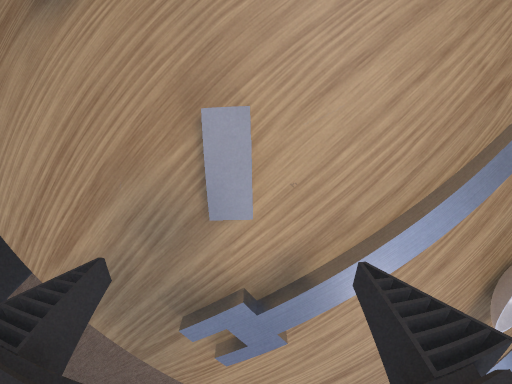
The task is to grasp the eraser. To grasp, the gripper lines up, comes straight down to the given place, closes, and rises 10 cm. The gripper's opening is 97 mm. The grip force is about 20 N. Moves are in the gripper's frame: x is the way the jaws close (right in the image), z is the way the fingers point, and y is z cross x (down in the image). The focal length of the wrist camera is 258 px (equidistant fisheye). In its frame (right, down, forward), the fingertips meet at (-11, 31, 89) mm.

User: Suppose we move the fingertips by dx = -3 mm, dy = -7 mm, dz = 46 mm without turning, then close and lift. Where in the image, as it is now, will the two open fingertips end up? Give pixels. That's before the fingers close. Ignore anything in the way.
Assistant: (139, 209) and (321, 210)

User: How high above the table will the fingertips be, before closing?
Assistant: 7 mm

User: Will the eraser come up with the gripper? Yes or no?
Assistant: Yes
